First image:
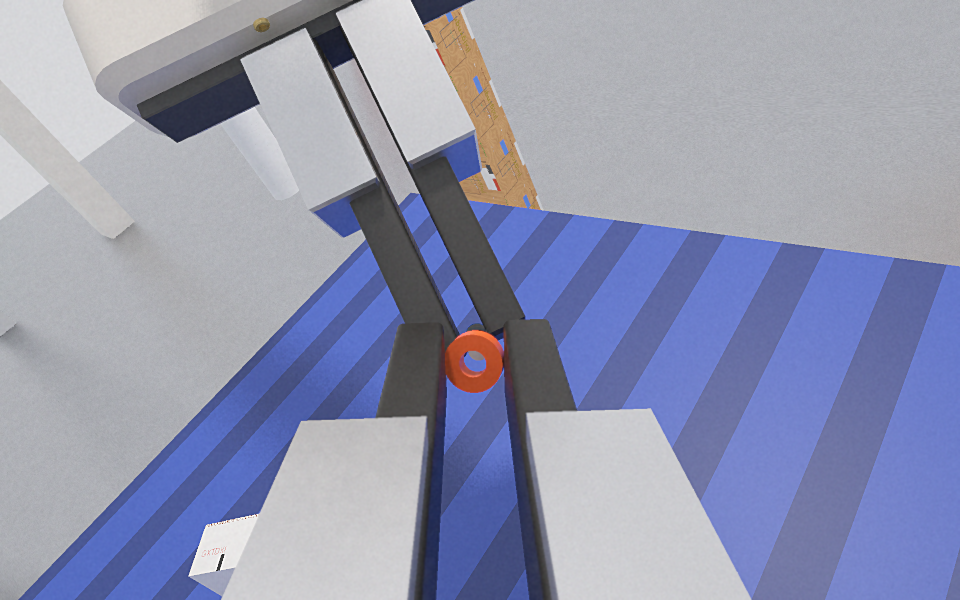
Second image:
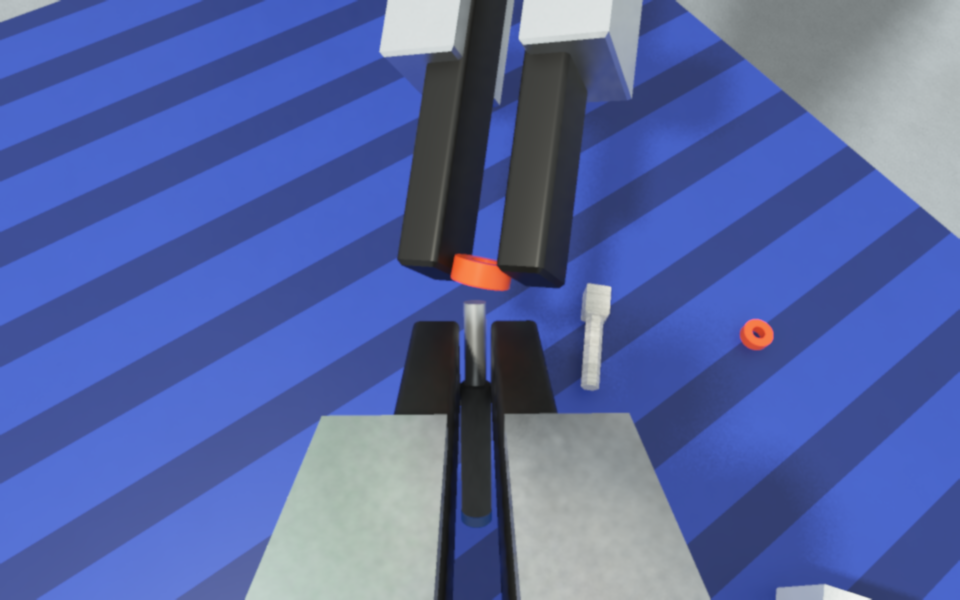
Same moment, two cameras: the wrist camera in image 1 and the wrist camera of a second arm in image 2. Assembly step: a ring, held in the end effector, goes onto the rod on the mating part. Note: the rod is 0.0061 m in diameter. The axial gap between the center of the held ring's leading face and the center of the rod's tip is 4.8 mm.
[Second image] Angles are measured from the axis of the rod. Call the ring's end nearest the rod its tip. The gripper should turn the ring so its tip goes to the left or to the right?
So the tip goes to the right.

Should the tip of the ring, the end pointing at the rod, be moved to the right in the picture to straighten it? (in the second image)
Yes

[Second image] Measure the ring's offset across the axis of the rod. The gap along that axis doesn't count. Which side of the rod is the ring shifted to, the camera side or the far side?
The far side, 1.5 mm.

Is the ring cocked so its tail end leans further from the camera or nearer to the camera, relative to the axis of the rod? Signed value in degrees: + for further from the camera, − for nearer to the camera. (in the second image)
2

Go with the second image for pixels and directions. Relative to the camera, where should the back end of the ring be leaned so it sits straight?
Toward the camera

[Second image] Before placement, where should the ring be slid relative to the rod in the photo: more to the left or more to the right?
It should be slid more to the left.

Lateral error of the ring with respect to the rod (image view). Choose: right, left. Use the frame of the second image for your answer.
Right
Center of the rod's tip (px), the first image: (478, 350)
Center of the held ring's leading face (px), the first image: (476, 358)
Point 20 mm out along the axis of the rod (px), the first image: (479, 357)
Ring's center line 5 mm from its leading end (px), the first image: (473, 362)
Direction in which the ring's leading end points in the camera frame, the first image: [0.16, -0.13, 0.98]
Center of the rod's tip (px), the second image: (474, 302)
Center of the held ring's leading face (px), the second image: (479, 283)
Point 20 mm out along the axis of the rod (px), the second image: (474, 227)
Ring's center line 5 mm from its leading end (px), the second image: (483, 265)
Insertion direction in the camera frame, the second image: [0.01, 0.98, 0.21]
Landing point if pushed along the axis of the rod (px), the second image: (480, 301)
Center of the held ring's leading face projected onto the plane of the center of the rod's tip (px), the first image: (476, 356)
